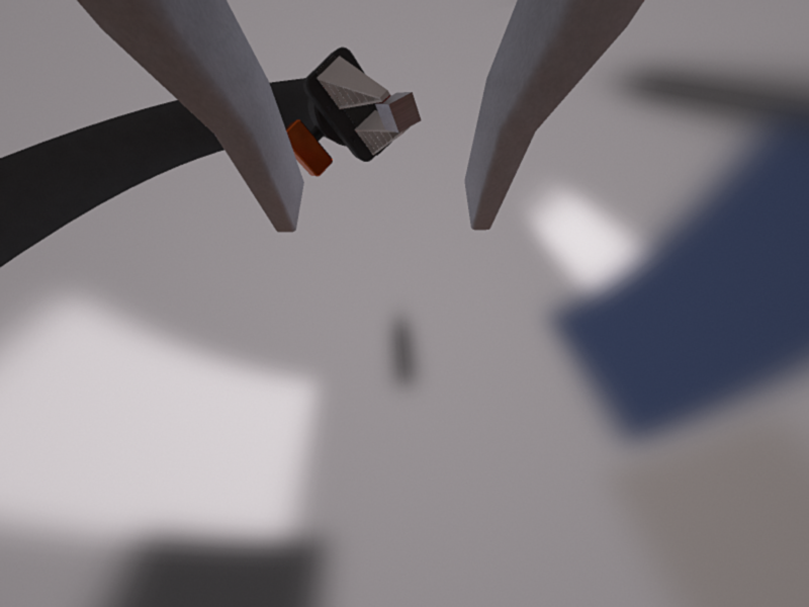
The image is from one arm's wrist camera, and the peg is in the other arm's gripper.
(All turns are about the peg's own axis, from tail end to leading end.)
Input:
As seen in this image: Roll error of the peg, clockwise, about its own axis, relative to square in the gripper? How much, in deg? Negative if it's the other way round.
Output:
14
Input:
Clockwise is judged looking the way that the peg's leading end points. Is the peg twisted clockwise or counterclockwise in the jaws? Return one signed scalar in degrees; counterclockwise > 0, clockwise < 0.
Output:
14
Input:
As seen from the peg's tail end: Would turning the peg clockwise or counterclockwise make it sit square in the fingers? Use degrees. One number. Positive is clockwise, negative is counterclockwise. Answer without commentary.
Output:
14
